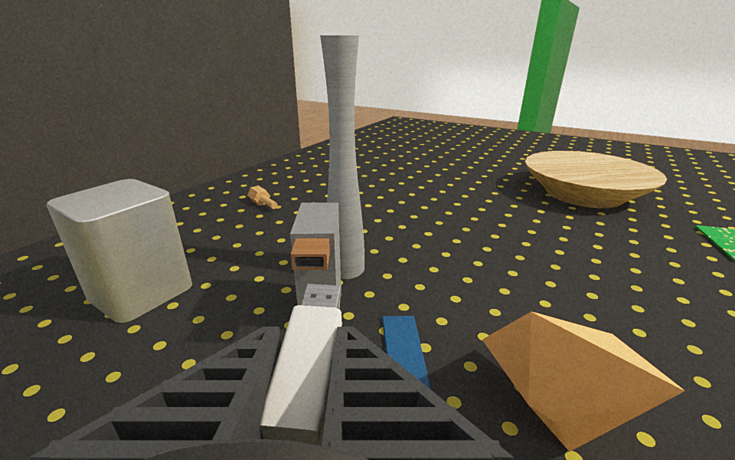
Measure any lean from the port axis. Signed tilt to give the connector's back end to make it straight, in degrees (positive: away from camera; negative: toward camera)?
-11°

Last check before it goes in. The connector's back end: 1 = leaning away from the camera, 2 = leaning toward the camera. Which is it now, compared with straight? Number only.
1

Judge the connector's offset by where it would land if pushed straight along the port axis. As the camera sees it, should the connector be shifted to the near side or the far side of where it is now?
the far side

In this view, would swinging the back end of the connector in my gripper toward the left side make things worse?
Yes

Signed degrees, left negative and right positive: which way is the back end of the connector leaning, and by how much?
-3°

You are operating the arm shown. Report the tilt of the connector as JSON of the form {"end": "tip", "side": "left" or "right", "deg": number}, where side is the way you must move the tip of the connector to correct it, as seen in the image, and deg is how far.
{"end": "tip", "side": "left", "deg": 3}

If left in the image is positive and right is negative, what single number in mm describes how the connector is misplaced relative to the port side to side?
-7.8 mm

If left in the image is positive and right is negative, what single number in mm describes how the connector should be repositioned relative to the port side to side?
+7.8 mm
